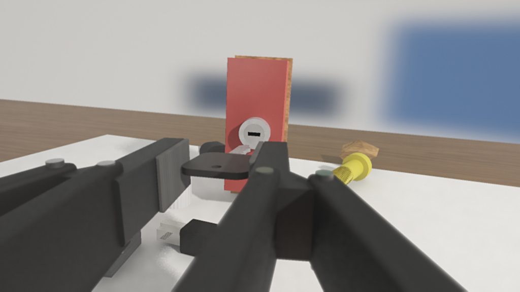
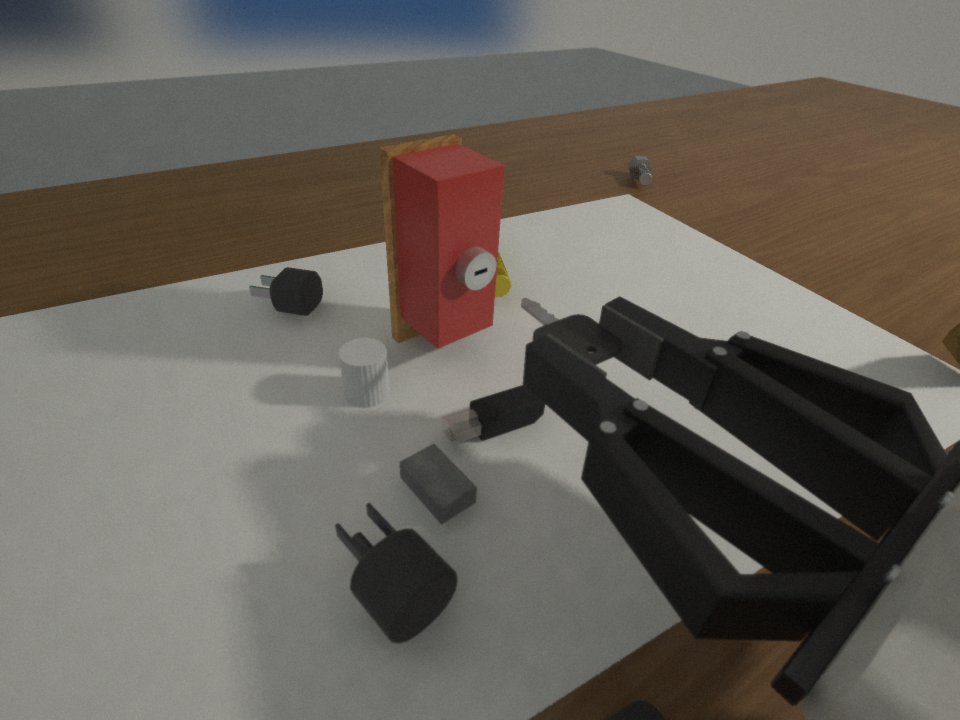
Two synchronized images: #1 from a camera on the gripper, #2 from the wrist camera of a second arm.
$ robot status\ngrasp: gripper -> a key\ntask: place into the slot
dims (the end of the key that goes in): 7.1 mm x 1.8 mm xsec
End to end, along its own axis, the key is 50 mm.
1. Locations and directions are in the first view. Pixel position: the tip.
[247, 146]
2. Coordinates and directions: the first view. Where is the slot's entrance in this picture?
[254, 134]
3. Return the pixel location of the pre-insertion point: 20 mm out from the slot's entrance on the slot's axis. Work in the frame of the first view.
[249, 141]
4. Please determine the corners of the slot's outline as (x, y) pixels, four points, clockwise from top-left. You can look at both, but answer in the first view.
[247, 131], [260, 132], [260, 136], [247, 135]
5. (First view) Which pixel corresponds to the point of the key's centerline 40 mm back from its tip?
[220, 167]
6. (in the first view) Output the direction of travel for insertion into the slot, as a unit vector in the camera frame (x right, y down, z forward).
[0.12, -0.23, 0.97]
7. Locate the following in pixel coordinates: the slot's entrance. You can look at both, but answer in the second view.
[480, 271]
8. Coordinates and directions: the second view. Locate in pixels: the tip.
[523, 299]
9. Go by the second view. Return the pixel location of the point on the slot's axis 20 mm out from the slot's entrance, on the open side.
[508, 290]
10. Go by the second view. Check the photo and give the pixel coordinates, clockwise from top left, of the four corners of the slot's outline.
[474, 271], [487, 267], [487, 271], [474, 276]
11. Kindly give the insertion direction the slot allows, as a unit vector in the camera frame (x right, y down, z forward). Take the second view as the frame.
[-0.62, -0.51, 0.60]
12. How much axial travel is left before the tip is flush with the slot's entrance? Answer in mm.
29.3 mm
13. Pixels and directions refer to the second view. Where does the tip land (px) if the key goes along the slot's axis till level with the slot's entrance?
[481, 272]
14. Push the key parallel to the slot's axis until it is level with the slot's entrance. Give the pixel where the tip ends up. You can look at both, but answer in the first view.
[255, 134]
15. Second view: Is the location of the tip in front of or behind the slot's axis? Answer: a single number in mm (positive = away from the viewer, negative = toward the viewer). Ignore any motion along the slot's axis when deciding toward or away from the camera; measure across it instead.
+0.7
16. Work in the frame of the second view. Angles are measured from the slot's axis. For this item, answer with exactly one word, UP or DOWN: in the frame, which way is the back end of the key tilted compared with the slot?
DOWN
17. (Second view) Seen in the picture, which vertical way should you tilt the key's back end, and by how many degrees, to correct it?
Up, 3.4°
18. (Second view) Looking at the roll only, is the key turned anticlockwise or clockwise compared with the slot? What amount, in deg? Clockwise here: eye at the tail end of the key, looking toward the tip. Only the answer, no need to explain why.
anticlockwise, 2.5 degrees
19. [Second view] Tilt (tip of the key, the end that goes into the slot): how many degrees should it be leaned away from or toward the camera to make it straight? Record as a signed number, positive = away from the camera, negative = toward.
-6.2°
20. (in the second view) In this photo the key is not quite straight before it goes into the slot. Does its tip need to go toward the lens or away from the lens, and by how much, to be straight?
Toward the lens, 6.2°
